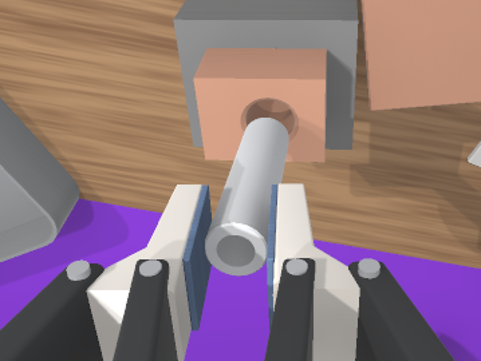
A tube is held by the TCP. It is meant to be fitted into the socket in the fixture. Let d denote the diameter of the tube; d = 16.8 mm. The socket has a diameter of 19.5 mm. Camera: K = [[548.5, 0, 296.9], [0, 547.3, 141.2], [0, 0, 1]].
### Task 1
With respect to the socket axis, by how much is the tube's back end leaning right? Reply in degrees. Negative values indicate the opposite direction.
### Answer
-2
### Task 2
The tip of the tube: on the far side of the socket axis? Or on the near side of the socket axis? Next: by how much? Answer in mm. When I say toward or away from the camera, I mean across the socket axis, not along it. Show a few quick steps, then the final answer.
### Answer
Tip at (266, 138), socket at (269, 123)
Gap along the axis ≈ 13.5 mm
Pushed straight in, it lands at (270, 118)
Its miss has a component of 4.5 px to the near side
Scale that way ≈ 2.13 px/mm
Offset = 4.5 / 2.13 = 2.1 mm
So: Near side, 2.1 mm
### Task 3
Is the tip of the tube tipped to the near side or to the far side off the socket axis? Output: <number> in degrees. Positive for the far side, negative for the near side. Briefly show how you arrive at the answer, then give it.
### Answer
If it were straight, the tube would be seen about 35° from end-on
It's seen about 26° from end-on
Its back end leans 35 - 26 = 9° to the near side, so its tip points to the far side
So: 9
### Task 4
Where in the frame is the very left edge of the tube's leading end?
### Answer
(244, 133)
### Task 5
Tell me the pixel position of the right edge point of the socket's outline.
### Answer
(294, 127)
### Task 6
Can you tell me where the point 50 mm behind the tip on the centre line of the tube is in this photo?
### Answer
(246, 211)
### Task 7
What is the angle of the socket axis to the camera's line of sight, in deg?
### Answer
34°
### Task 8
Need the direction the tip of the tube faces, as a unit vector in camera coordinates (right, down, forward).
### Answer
[0.06, -0.43, 0.90]
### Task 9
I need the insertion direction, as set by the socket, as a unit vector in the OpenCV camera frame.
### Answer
[0.06, -0.57, 0.82]
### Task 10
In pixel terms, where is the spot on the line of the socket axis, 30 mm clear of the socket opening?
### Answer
(260, 170)
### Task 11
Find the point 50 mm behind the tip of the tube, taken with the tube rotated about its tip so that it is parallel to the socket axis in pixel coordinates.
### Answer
(248, 234)
